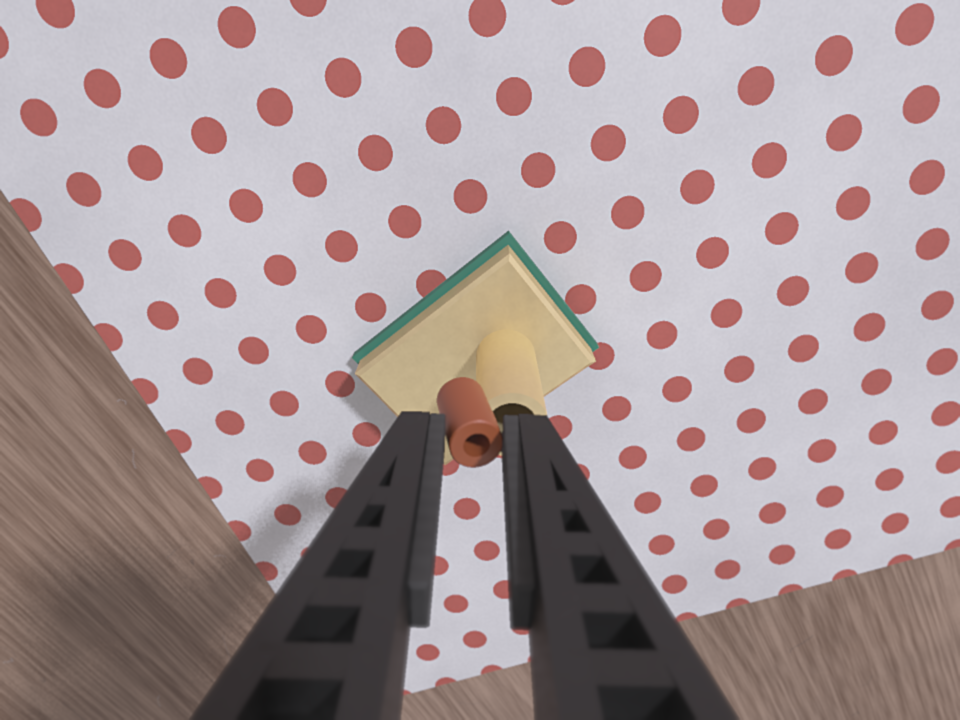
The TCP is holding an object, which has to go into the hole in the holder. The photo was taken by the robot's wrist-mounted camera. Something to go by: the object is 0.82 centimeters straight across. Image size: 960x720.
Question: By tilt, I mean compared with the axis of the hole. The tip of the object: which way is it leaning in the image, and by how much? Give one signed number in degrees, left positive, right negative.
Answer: 10.8°
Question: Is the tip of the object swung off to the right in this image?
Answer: No.
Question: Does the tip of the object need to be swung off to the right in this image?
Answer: Yes.
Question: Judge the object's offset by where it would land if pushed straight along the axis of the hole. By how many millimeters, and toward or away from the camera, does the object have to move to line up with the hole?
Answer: 5.9 mm away from the camera.
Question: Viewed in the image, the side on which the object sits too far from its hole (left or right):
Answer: Left
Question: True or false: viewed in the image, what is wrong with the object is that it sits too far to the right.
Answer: False
